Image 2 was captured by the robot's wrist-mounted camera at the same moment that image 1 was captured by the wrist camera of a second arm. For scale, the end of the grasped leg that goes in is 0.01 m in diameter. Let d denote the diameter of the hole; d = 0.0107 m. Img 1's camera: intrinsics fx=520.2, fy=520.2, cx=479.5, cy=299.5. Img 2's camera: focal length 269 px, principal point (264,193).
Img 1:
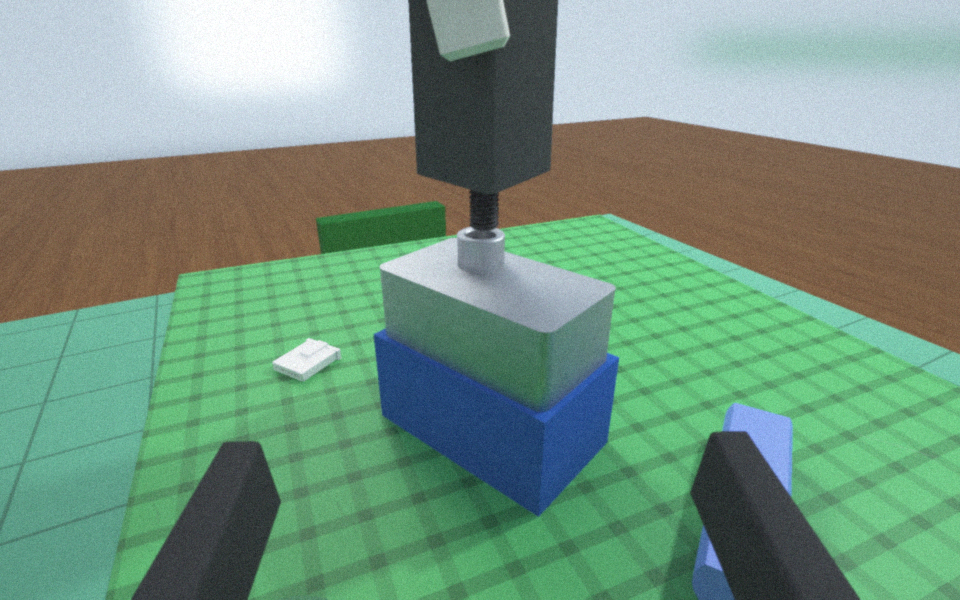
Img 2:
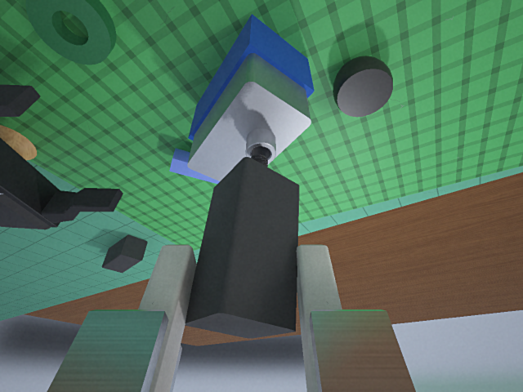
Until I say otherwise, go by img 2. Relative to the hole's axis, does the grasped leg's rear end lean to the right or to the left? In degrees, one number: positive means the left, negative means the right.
5
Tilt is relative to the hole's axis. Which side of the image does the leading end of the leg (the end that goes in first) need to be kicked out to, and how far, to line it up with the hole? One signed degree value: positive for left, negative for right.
5°
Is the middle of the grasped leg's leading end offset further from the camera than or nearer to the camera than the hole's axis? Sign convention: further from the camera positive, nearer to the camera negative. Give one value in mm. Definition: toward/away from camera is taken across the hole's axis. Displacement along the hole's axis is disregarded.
1.2
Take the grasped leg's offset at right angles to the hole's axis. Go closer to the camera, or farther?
Closer.
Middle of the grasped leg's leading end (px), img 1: (484,225)
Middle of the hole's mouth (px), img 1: (480,233)
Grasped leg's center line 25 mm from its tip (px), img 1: (484,151)
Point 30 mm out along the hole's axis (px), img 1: (480,143)
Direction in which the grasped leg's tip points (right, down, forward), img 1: [0.01, 0.85, 0.52]
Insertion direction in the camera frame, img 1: [0.00, 0.89, 0.45]
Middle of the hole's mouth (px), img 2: (260,154)
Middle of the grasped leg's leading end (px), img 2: (259,160)
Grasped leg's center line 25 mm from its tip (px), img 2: (254,198)
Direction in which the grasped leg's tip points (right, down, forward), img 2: [0.08, -0.80, 0.60]
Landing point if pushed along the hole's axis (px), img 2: (259,155)
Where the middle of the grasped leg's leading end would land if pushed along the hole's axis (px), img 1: (484,234)
